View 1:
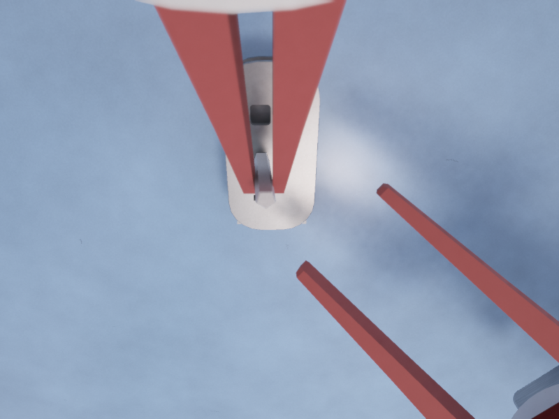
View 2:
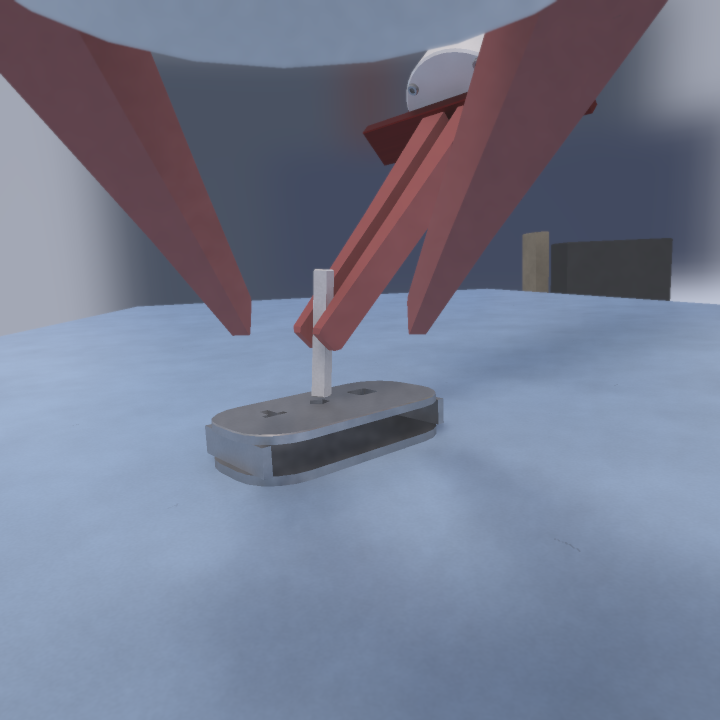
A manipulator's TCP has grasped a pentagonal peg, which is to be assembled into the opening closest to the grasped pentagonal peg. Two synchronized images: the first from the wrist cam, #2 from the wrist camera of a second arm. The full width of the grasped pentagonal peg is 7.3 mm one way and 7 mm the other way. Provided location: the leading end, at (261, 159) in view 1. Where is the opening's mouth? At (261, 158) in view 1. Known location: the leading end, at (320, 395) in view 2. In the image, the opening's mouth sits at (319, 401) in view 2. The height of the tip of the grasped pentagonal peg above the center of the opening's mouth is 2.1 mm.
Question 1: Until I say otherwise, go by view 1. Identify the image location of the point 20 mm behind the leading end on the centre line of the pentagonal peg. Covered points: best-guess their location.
(263, 174)

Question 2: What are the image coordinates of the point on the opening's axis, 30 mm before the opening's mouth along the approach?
(259, 187)

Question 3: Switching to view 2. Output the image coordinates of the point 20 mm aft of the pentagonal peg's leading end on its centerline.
(321, 340)

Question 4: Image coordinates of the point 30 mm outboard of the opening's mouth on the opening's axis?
(314, 317)

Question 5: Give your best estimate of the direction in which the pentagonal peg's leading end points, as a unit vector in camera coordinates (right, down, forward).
[-0.03, 0.99, 0.16]

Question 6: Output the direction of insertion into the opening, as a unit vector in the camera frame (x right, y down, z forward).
[0.05, 0.99, 0.16]

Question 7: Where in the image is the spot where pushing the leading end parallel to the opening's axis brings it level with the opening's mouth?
(320, 401)

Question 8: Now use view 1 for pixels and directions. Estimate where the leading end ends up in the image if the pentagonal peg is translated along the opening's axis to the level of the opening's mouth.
(261, 157)

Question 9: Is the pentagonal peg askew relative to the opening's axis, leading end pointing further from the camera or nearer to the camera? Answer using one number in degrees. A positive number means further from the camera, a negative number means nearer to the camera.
3.1

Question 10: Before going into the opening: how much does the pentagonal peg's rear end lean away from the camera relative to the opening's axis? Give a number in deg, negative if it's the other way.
-3.1

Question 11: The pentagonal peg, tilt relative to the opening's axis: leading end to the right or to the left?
left

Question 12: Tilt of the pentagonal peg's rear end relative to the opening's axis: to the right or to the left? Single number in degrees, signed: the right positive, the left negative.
3.0

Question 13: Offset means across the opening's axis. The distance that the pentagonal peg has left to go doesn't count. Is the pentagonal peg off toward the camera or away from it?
toward

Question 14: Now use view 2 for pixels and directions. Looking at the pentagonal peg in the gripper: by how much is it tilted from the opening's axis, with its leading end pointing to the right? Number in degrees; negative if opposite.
-4.2

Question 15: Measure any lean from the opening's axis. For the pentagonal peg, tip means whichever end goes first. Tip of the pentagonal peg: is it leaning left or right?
Left.
